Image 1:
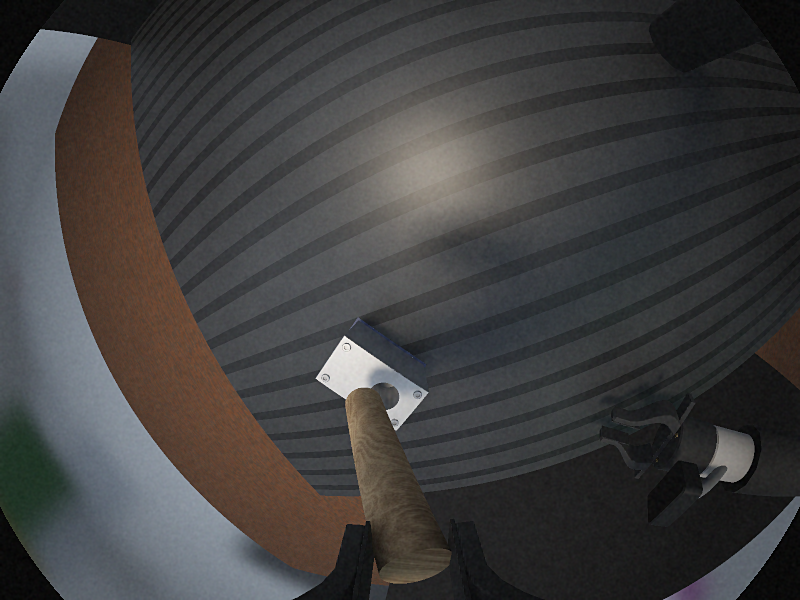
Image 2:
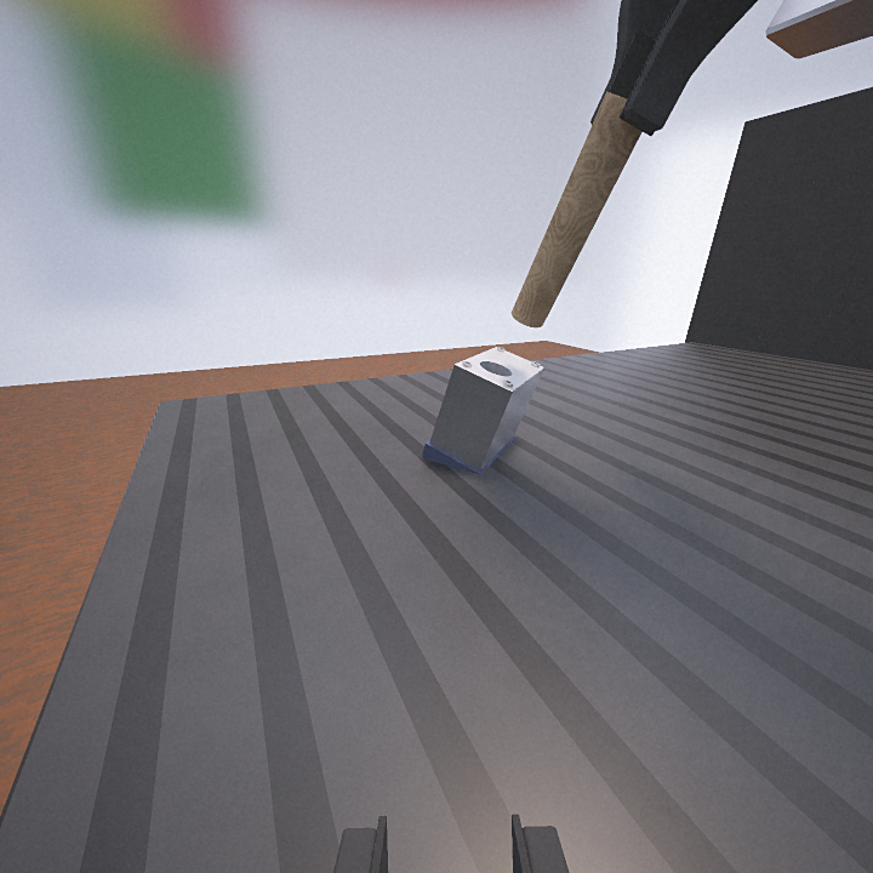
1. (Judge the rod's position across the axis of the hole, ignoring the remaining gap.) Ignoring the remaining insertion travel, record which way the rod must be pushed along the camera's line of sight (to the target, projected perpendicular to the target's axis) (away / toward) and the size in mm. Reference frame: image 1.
Away, 8 mm

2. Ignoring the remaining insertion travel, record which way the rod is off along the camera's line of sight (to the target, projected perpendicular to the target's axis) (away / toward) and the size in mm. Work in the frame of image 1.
Toward, 8 mm

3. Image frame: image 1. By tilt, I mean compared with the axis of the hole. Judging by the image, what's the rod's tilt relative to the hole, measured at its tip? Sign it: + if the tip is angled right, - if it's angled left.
-15°

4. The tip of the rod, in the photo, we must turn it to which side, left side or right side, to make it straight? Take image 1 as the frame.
right

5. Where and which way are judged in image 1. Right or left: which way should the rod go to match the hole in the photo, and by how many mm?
Right, 11 mm
